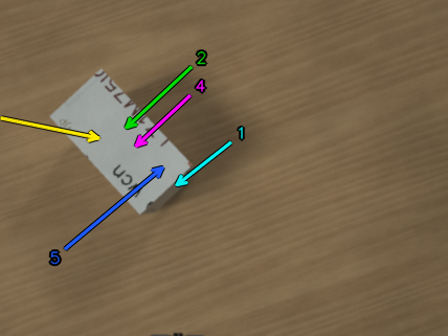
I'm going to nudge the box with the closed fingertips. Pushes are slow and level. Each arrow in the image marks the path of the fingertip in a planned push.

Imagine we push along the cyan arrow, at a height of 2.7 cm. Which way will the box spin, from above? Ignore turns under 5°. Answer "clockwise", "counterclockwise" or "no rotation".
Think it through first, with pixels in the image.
The push goes from [230, 142] to [177, 184].
In the image, it goes mostly left.
The center of mass is at [130, 146].
The push's line passes below the center of mass.
Pushing left, below the center of mass, turns it clockwise.
Answer: clockwise
